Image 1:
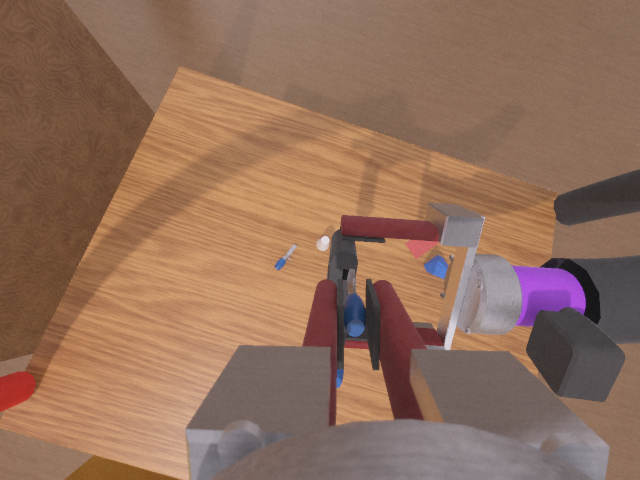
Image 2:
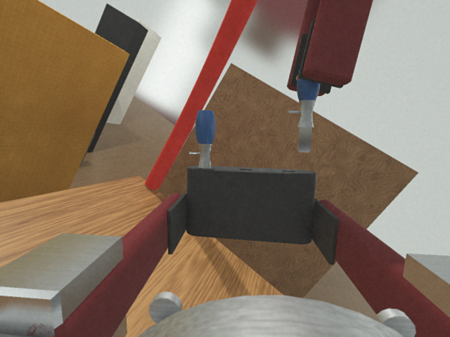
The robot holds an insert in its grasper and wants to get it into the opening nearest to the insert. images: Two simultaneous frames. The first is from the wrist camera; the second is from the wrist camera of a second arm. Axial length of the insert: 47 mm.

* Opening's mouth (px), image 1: (345, 274)
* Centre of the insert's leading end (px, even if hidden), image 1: (350, 273)
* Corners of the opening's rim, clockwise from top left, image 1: (343, 269), (349, 269), (347, 280), (341, 279)
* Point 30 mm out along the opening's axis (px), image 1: (346, 302)
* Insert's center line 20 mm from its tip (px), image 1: (352, 292)
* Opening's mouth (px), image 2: (288, 171)
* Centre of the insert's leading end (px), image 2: (303, 152)
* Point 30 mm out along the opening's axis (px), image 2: (291, 118)
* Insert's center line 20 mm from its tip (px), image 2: (306, 115)
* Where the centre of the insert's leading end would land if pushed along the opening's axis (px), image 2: (302, 172)
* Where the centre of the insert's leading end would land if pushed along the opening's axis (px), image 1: (350, 264)

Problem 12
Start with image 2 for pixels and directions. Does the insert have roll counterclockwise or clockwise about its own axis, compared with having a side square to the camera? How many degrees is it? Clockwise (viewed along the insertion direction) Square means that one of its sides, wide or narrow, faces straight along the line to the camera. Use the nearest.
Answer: Hard to tell from this view: probably between 25.0° clockwise and 14.0° counterclockwise. A closer look or another angle would help.

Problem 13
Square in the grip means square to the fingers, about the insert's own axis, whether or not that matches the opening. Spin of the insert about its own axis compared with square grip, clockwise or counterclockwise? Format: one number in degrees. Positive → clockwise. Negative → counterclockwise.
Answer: 14.0

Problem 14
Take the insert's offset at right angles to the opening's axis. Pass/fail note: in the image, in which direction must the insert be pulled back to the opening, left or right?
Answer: Left

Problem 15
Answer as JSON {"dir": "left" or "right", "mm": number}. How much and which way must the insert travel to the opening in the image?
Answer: {"dir": "left", "mm": 8}

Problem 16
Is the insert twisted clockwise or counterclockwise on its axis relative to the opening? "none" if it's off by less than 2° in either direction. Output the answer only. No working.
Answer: Clockwise
